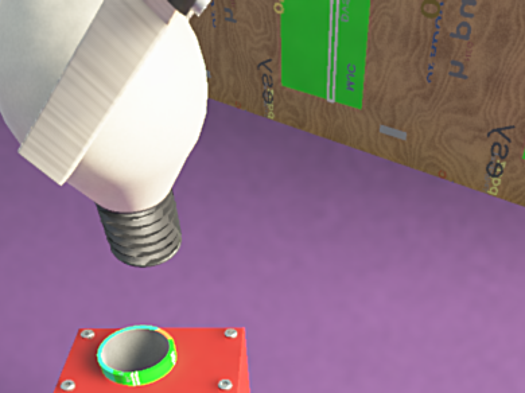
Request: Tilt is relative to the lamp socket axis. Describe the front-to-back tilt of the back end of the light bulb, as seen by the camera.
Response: Leaning toward the camera
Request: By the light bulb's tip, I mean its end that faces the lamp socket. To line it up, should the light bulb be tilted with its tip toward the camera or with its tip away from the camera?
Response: Tilt it 15° with its tip toward the camera.
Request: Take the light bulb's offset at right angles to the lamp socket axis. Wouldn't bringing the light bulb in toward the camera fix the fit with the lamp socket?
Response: Yes
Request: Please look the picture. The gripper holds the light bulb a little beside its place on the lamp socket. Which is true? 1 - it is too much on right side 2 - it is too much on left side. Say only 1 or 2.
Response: 1
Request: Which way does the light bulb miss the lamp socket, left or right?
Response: right
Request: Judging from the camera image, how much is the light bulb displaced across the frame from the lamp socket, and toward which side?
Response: 13 mm toward the right
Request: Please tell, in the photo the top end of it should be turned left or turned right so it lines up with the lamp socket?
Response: right
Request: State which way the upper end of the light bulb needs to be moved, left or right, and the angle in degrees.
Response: Right, 3 degrees
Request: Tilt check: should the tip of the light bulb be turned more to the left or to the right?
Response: left
